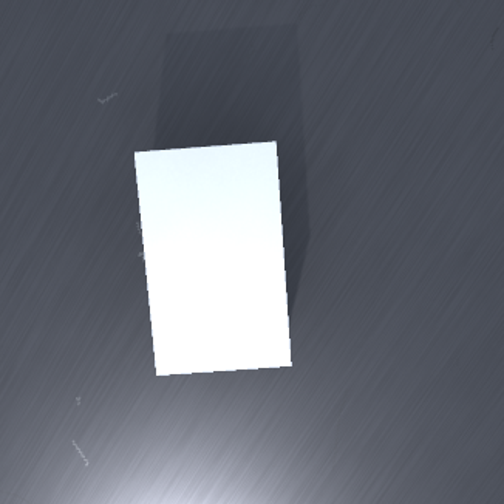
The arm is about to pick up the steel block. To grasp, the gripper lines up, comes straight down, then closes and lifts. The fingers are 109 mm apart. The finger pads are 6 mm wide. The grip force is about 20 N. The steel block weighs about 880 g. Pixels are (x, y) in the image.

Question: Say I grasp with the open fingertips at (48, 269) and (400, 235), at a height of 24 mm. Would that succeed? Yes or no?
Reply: Yes
